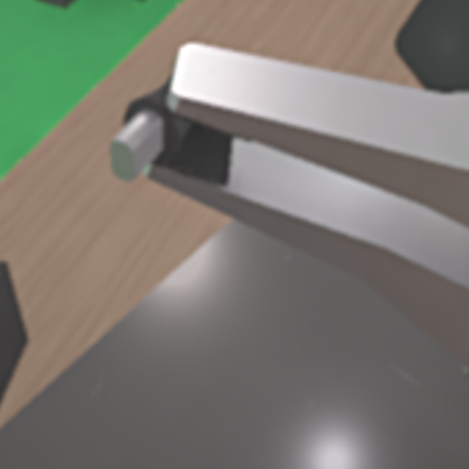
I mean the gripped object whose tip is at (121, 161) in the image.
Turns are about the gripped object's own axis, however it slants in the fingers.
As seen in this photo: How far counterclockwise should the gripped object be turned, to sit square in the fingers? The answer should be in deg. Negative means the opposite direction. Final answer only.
-20
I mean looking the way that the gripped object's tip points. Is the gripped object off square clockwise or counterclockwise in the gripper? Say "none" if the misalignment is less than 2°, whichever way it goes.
Clockwise
